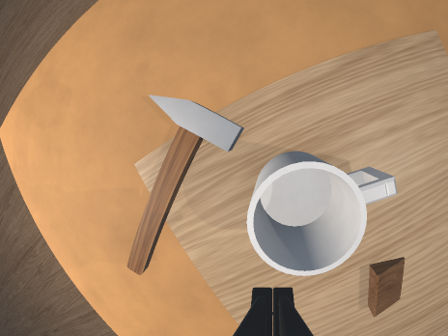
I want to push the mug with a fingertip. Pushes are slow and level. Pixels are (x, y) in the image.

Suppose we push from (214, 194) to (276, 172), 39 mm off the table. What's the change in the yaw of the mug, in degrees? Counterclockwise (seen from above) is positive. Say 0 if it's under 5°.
-18
